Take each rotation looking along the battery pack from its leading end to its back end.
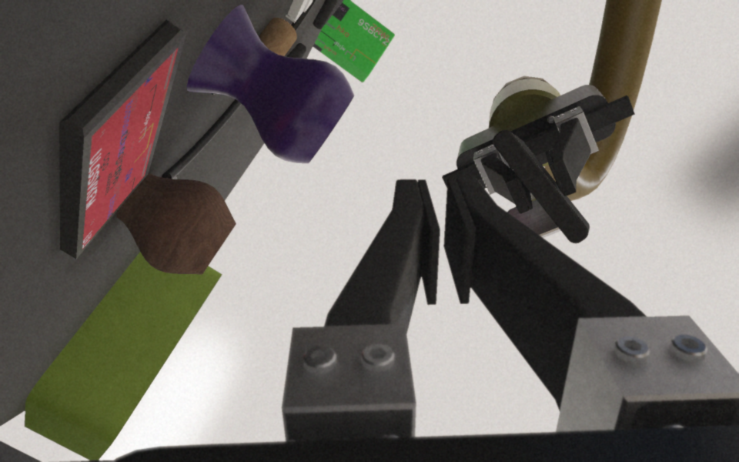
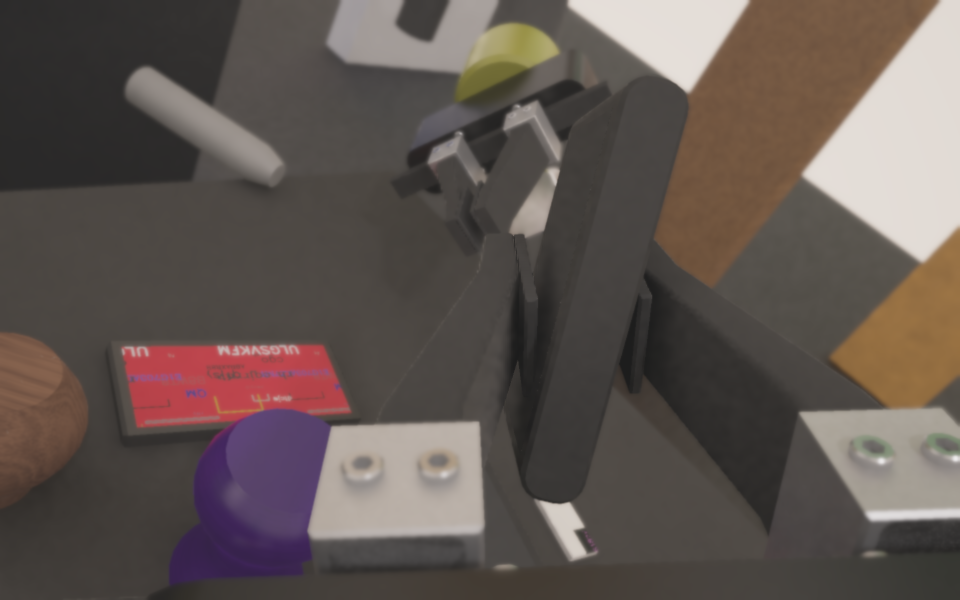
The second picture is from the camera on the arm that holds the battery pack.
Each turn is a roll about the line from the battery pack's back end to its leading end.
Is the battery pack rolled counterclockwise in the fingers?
yes
